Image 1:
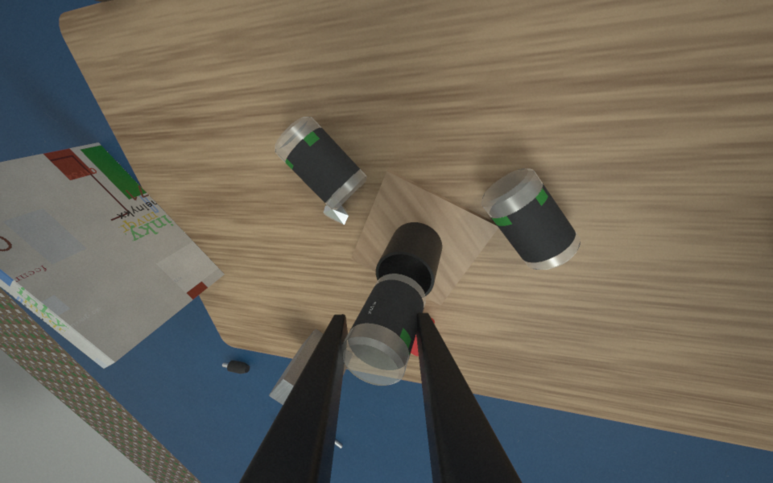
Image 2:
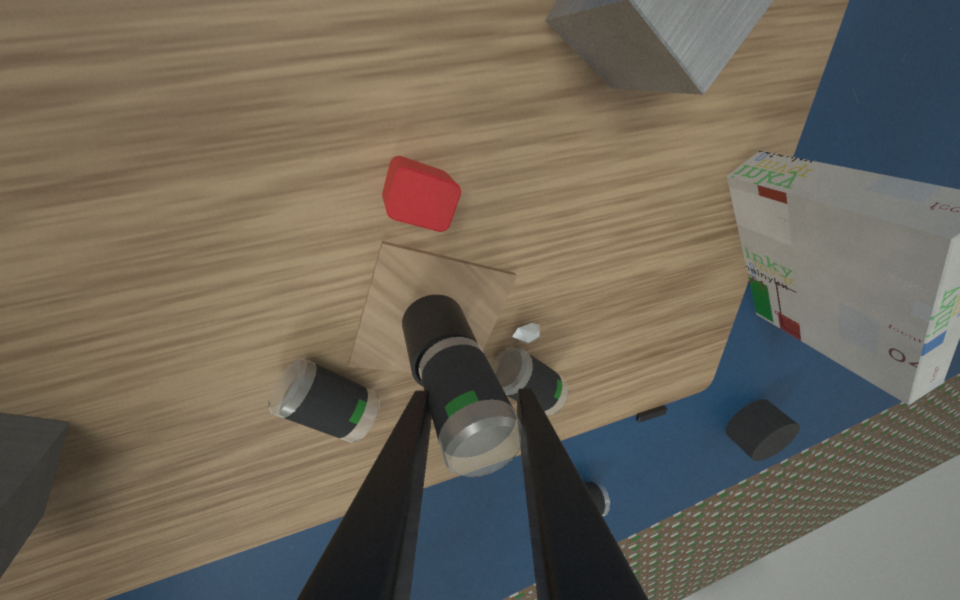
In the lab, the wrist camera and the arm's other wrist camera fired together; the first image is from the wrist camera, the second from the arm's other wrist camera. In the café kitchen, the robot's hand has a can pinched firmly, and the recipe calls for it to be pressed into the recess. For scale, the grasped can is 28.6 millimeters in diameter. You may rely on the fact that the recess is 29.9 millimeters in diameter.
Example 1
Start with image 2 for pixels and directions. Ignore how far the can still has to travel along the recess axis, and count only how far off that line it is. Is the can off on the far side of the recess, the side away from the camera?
No

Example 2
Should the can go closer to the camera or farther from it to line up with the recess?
Farther

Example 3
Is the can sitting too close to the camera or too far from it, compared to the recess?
Too close

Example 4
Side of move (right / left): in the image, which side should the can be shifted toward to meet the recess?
Left

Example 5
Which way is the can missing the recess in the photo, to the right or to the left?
It's missing it to the right.

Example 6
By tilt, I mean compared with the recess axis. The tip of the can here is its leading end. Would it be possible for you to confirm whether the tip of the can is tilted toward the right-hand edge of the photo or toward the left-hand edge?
It is tilted toward the left-hand edge.

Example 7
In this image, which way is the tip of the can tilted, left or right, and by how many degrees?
Left, 2 degrees

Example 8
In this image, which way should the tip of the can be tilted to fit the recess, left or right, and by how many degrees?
Right, 2 degrees
